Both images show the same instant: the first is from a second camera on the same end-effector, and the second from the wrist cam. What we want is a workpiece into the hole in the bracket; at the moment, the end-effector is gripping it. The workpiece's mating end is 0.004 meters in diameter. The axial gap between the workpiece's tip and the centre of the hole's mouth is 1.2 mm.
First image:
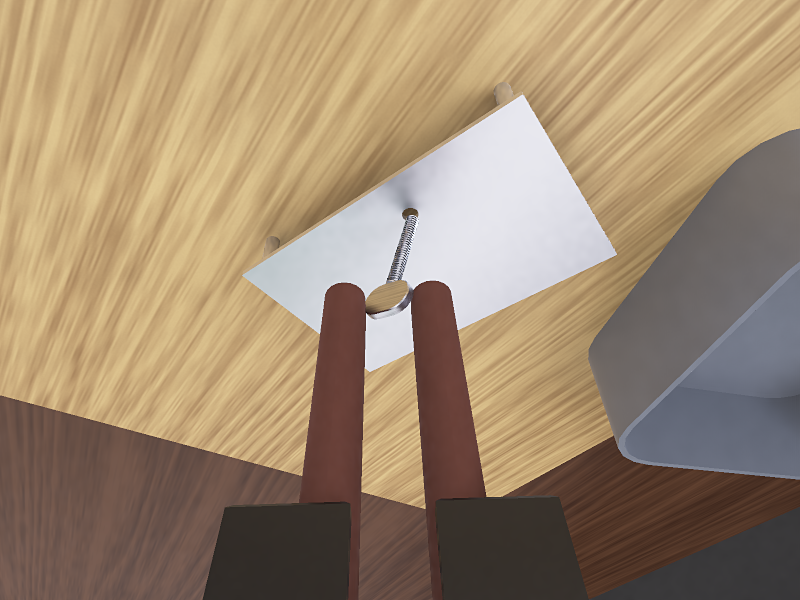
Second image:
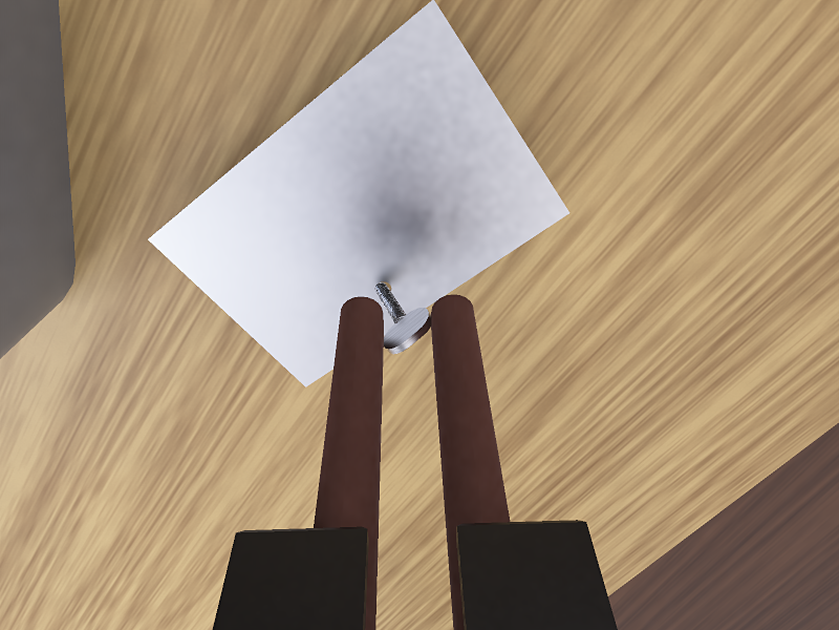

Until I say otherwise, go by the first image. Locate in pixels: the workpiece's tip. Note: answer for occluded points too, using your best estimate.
x=412, y=219
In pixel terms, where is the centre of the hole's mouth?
x=410, y=214
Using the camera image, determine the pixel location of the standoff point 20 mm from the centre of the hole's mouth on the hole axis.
x=413, y=258
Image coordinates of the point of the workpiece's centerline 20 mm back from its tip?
x=397, y=267
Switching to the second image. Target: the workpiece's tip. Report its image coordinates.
x=381, y=288
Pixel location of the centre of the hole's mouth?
x=383, y=288
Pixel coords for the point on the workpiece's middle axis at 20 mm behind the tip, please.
x=397, y=313
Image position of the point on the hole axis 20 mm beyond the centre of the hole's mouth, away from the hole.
x=381, y=321
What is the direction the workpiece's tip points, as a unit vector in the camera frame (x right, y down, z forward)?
[-0.28, -0.40, 0.87]
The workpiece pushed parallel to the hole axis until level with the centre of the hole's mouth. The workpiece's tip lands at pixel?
x=381, y=286
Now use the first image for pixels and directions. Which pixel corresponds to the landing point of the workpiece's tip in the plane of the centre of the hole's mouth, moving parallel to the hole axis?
x=412, y=217
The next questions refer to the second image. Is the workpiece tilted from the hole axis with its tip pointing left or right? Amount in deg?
14° left
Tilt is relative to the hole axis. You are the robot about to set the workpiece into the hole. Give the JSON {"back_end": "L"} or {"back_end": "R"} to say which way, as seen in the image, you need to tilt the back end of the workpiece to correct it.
{"back_end": "L"}
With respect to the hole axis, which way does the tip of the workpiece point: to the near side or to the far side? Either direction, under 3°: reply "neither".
far side
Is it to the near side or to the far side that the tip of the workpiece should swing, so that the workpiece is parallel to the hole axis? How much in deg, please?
7° to the near side
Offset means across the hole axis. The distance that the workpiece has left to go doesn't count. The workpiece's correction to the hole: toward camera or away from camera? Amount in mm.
Away from camera, 1 mm.
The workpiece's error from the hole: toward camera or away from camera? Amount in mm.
Toward camera, 1 mm.
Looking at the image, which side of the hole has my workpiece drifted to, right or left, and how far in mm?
Left, 1 mm
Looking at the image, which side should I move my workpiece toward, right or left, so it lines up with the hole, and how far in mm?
Right, 1 mm
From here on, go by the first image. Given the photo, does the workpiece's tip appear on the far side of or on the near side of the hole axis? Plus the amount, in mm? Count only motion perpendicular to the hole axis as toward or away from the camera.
1 mm to the far side
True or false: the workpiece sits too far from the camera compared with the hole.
True
